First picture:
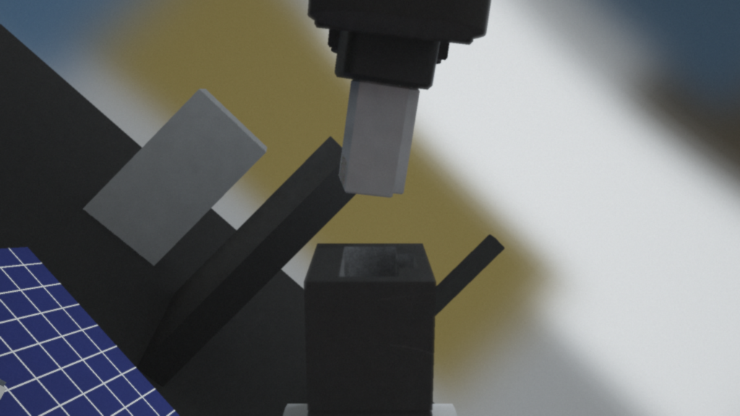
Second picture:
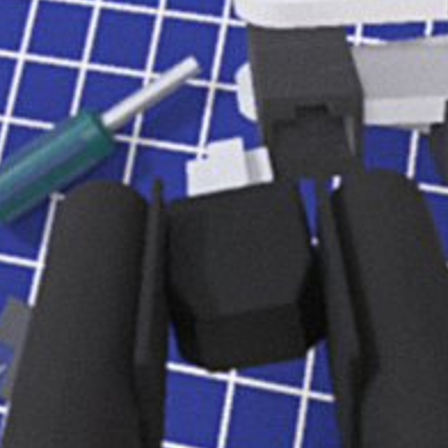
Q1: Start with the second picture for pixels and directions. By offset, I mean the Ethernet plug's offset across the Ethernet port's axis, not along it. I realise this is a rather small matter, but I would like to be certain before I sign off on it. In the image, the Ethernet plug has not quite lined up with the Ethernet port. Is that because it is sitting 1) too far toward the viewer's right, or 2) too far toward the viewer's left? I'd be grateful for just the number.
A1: 2

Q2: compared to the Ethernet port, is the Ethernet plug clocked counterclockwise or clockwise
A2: counterclockwise

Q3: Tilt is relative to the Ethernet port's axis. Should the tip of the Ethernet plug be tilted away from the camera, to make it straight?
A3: No

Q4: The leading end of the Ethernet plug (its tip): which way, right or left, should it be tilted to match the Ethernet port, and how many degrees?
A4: Right, 2°

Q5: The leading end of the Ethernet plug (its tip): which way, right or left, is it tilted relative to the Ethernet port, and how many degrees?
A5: Left, 2°
